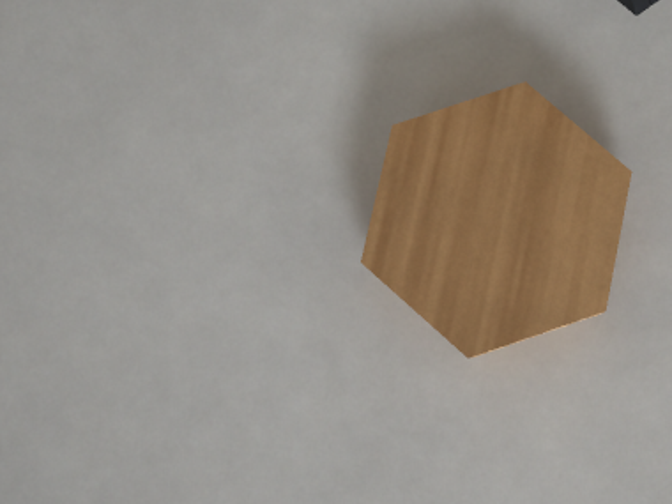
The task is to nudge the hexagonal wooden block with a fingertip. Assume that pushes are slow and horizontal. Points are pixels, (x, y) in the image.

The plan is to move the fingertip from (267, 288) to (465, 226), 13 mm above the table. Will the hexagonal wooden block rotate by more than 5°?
No
